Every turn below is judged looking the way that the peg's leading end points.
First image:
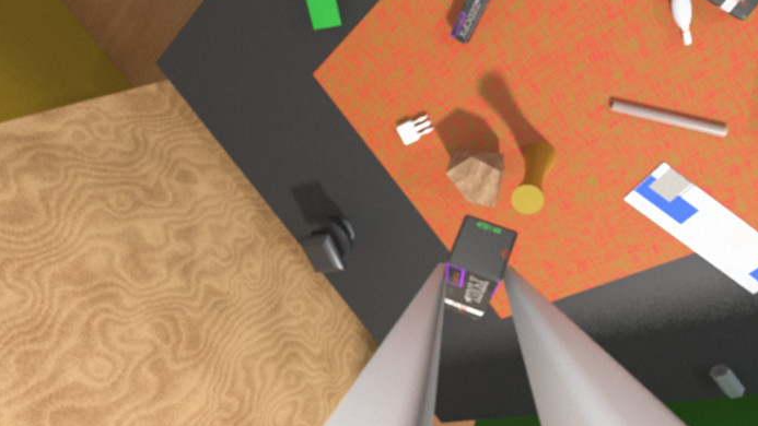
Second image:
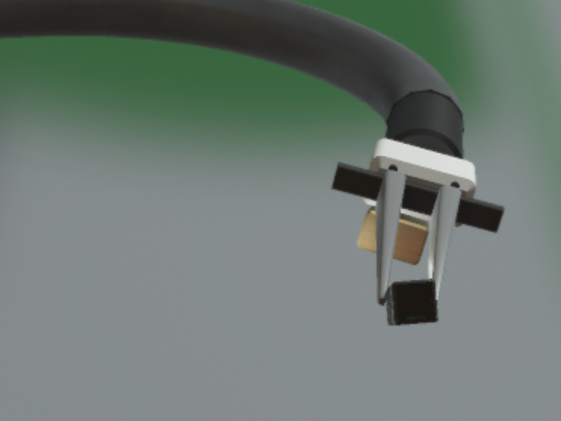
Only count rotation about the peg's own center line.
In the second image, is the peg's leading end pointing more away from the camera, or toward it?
toward
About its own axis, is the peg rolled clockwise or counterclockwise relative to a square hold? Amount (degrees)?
clockwise, 19.1°
